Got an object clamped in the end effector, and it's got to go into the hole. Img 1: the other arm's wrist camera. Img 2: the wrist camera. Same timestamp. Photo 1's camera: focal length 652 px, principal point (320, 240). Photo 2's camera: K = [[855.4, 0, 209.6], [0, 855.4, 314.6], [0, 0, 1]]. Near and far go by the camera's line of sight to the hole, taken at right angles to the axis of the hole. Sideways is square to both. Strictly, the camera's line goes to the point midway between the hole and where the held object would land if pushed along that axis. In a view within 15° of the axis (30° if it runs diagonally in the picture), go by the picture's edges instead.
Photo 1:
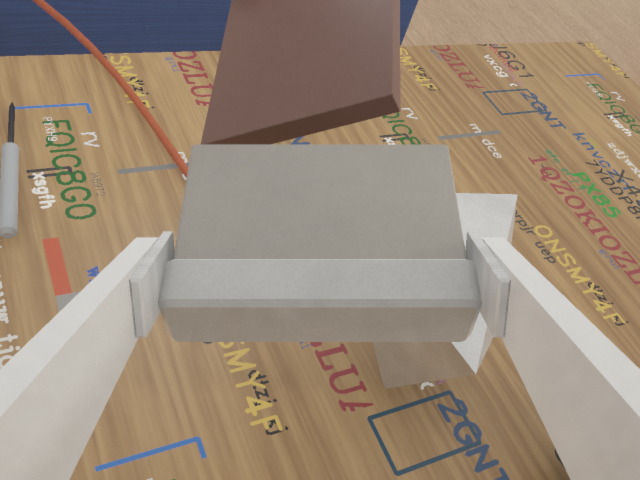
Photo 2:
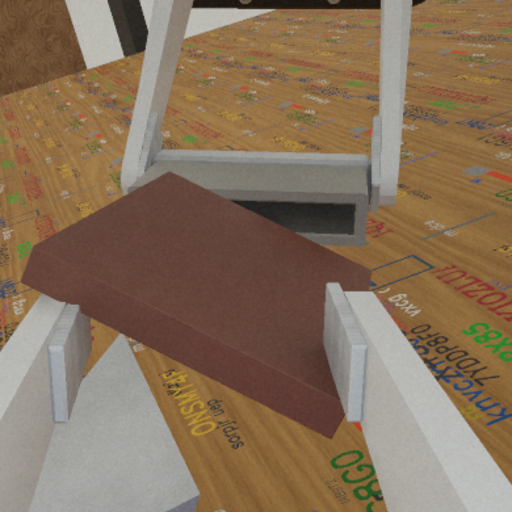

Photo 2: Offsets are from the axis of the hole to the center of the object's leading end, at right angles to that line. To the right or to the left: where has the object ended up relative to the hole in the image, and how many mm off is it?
To the right, 6 mm

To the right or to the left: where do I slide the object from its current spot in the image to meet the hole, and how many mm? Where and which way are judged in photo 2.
To the left, 6 mm

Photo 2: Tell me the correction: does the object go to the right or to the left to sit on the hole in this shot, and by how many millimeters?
To the left, 6 millimeters

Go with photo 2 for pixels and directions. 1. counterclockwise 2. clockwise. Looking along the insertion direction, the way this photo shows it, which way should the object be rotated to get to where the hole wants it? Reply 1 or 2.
1

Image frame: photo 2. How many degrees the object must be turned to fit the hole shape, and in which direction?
23° counterclockwise

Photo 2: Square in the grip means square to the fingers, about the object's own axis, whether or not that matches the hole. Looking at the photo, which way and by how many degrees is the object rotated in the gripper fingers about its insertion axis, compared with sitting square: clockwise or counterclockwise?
clockwise, 24°

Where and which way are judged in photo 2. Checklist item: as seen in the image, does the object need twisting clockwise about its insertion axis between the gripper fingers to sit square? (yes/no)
No

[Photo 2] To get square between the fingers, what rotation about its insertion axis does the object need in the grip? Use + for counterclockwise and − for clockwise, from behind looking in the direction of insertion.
24°

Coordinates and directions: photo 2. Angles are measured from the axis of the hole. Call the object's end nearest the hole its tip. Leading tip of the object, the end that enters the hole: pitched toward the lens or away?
Away

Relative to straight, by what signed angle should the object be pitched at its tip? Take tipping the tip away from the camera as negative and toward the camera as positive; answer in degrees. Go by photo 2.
+2°

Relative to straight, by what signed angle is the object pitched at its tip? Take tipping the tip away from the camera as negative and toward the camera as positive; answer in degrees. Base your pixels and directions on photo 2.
-2°

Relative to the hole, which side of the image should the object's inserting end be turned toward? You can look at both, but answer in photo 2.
Left
